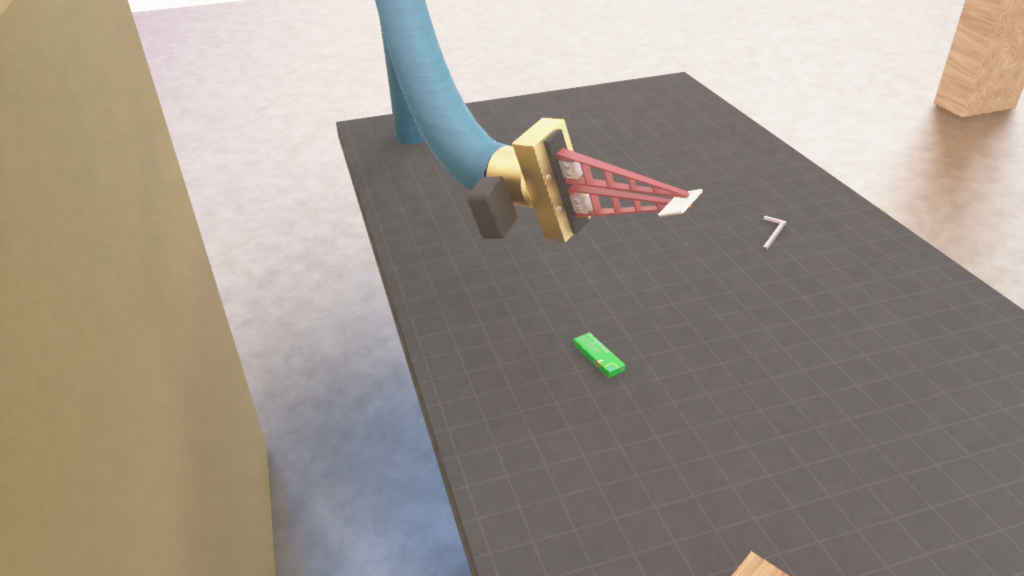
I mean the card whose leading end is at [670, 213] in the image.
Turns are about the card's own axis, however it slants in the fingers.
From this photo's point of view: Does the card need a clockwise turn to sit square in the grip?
Yes
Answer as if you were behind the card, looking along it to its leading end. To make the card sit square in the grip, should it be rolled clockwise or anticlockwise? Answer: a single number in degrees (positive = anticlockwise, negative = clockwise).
+17
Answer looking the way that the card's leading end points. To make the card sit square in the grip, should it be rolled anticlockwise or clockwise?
Anticlockwise
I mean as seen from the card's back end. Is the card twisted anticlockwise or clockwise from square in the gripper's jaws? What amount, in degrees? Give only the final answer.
Clockwise, 17 deg
